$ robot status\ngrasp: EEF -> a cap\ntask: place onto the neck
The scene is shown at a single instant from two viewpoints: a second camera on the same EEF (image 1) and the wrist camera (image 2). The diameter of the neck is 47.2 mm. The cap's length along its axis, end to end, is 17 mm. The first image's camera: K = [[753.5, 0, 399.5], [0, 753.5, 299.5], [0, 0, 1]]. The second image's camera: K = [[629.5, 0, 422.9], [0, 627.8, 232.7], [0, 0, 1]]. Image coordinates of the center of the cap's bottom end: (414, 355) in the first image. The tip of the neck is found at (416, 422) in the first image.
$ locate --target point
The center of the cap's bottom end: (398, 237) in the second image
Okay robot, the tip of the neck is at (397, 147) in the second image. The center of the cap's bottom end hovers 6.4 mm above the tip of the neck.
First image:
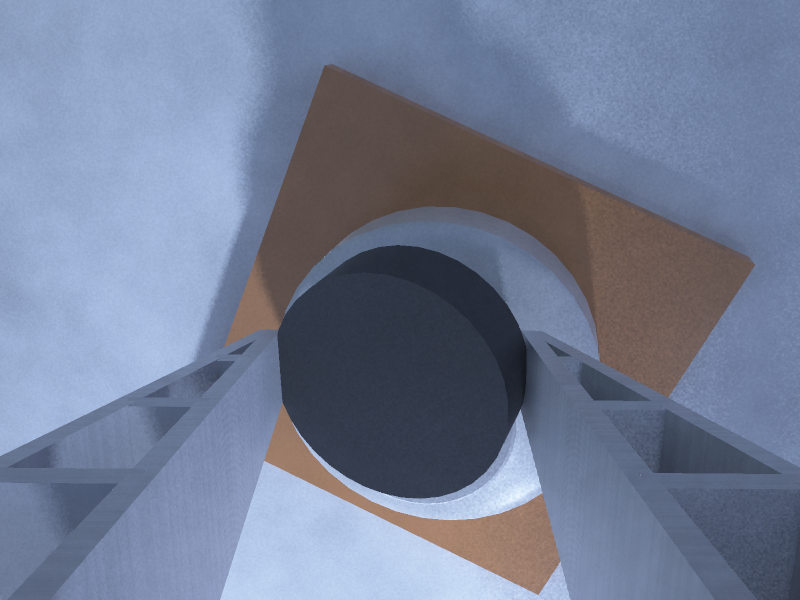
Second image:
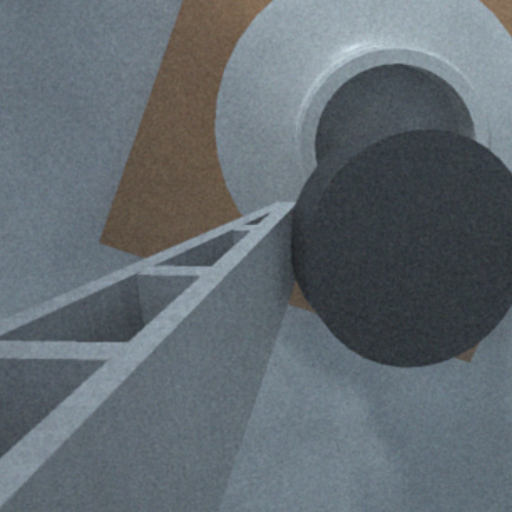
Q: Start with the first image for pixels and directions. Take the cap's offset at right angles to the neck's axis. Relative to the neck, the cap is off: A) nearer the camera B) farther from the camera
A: A

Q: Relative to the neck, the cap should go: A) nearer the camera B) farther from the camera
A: B

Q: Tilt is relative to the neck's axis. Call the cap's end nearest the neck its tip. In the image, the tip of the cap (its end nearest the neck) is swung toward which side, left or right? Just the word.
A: right

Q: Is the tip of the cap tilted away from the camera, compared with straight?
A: No

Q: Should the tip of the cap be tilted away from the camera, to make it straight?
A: Yes
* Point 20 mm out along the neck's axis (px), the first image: (399, 467)
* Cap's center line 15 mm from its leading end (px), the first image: (387, 388)
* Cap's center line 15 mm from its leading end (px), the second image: (423, 250)
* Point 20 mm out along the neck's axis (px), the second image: (413, 161)
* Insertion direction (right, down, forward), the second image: [-0.20, -0.27, 0.94]
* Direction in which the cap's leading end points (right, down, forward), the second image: [-0.39, -0.19, 0.90]
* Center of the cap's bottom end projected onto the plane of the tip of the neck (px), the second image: (394, 230)
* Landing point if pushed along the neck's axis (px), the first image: (419, 344)

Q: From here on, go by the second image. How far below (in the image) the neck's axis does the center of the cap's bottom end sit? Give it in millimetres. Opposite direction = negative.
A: 20.3

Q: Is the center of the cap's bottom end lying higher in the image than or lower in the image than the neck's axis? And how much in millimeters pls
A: Lower, 20.3 mm
